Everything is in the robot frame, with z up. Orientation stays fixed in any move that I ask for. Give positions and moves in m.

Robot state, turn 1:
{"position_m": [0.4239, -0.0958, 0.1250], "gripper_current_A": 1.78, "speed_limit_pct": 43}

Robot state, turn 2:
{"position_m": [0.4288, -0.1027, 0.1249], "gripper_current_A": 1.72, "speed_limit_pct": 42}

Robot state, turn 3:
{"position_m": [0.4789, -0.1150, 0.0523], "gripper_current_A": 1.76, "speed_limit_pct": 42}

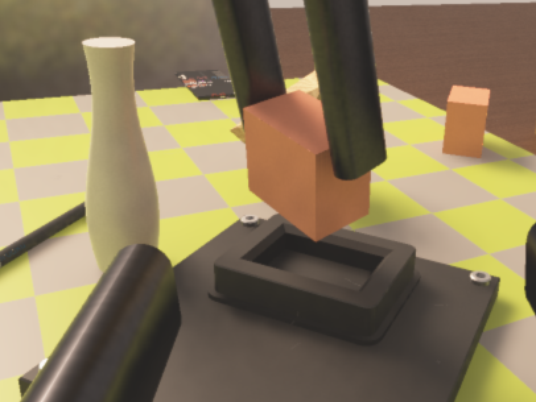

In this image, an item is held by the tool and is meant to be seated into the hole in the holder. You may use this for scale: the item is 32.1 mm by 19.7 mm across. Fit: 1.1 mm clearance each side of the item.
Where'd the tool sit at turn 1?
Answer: [0.4239, -0.0958, 0.1250]
